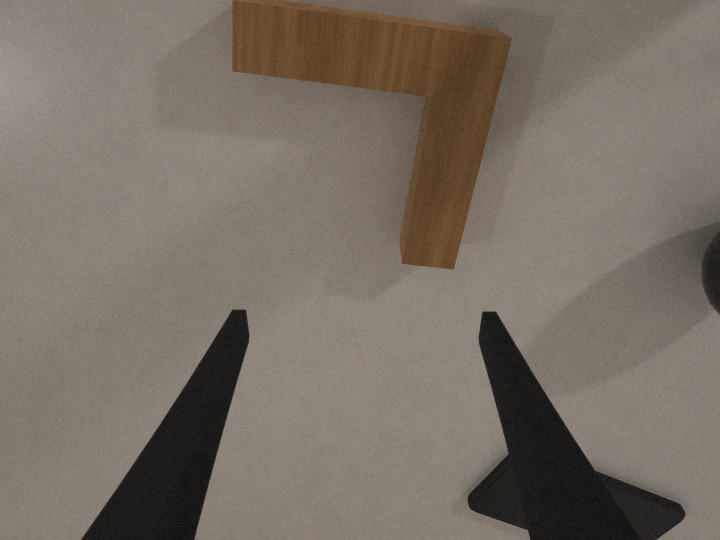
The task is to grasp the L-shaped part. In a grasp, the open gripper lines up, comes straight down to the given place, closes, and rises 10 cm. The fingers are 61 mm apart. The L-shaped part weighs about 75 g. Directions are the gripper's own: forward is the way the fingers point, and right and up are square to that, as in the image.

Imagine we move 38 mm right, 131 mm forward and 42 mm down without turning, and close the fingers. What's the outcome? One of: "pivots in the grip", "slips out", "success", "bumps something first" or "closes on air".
success

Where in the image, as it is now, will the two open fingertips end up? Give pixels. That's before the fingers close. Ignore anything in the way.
(379, 234) and (498, 235)

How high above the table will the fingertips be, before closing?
12 mm
